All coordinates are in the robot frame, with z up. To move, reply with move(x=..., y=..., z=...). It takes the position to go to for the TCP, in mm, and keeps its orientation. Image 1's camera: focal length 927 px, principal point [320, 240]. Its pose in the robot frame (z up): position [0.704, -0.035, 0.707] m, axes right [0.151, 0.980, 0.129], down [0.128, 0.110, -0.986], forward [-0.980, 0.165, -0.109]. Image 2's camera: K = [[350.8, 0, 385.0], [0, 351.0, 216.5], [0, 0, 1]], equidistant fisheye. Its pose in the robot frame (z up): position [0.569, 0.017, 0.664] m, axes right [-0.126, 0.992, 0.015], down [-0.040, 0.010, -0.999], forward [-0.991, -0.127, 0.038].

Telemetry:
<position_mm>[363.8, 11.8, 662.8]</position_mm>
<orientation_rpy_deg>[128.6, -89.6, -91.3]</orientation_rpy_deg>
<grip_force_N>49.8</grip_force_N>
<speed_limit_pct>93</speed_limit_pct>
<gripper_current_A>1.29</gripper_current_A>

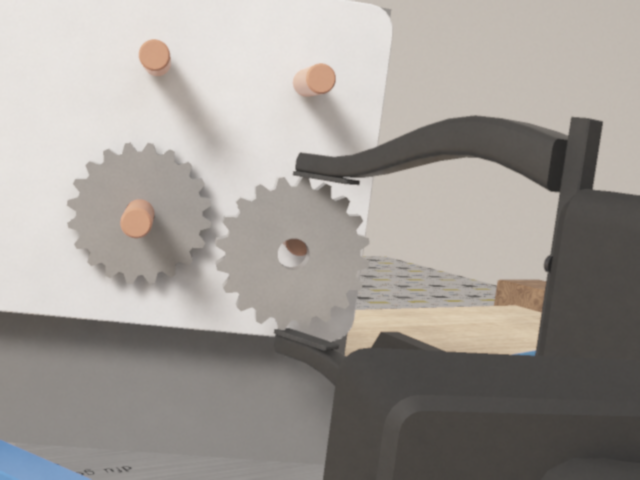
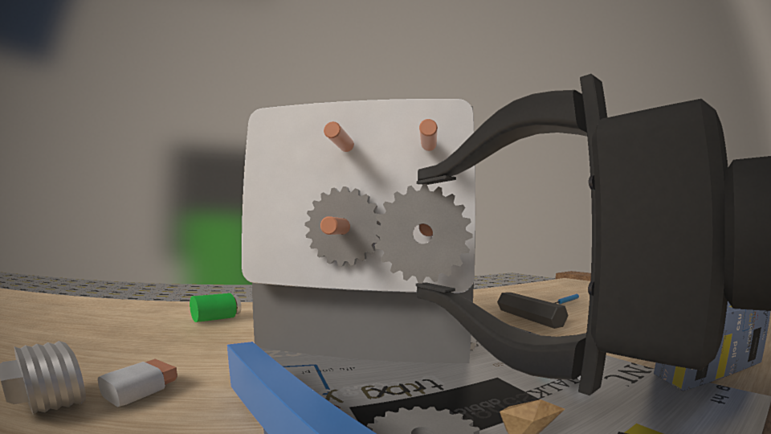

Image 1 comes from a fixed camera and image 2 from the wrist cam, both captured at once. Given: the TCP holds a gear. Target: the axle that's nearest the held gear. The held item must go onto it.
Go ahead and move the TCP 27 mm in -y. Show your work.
Now at [363.8, 11.8, 662.8]
Move by [0.0, -27.0, 0.0]
x: 363.8 + 0.0 = 363.8
y: 11.8 - 27.0 = -15.2
z: 662.8 + 0.0 = 662.8
Answer: move(x=363.8, y=-15.2, z=662.8)

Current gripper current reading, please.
1.29 A

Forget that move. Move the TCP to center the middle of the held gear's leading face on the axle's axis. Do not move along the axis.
move(x=363.8, y=14.8, z=666.9)
